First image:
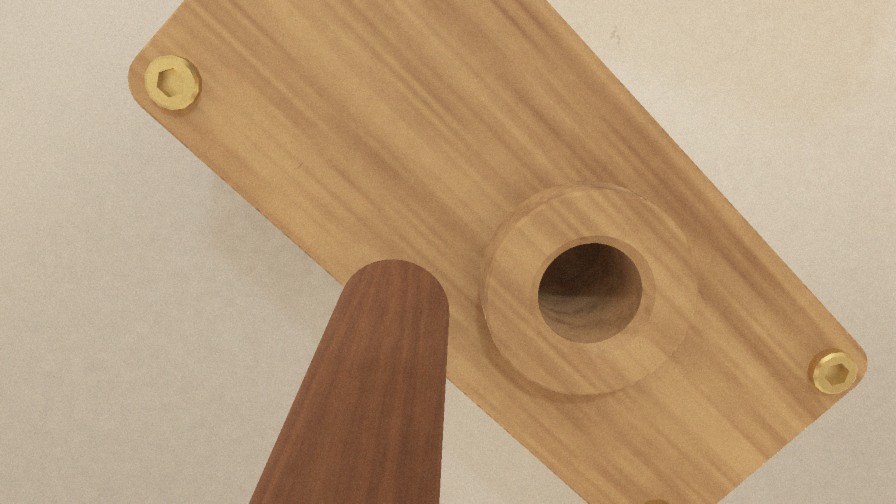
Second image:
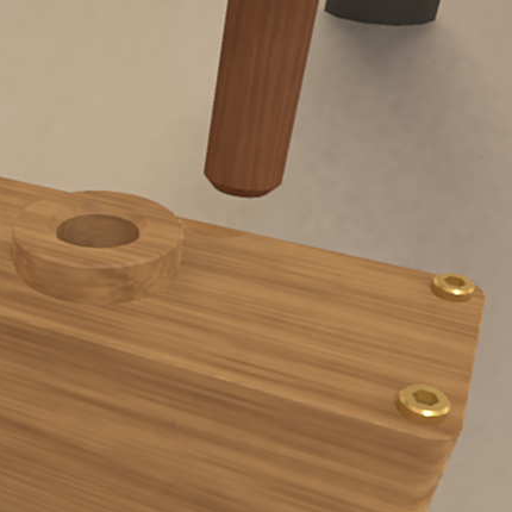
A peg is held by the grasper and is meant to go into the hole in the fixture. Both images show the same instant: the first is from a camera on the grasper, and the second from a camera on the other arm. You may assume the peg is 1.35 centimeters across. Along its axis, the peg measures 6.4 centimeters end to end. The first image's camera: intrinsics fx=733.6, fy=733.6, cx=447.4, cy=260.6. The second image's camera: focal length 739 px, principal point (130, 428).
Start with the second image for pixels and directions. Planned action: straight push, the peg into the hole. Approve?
No. Swing the peg's rear end 3° left and 5° towards the camera, pivoting on its tip. Move the peg 23.7 mm left and 9.9 mm towards the camera. Then push it straight in.
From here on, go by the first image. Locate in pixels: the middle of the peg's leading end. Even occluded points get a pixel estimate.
(395, 305)
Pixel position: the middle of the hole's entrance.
(592, 297)
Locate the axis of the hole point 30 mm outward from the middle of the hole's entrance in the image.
(672, 402)
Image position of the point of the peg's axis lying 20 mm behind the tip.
(377, 382)
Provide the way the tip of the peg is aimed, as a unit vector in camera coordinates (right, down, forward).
[0.02, -0.32, 0.95]
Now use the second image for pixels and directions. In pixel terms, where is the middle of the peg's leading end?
(240, 188)
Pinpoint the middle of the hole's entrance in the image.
(97, 224)
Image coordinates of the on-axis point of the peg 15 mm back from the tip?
(256, 95)
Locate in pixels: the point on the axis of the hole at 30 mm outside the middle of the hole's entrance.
(97, 23)
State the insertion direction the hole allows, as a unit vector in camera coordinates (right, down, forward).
[-0.03, 0.76, 0.65]
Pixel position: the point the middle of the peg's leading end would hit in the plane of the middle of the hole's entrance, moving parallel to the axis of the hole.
(238, 207)
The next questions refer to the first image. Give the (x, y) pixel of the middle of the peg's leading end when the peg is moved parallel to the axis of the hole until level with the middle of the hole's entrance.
(395, 296)
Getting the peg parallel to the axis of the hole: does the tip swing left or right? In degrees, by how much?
5° left
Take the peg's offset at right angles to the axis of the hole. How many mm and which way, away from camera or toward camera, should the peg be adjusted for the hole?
9.3 mm away from the camera.
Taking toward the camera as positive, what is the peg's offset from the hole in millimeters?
9.3 mm
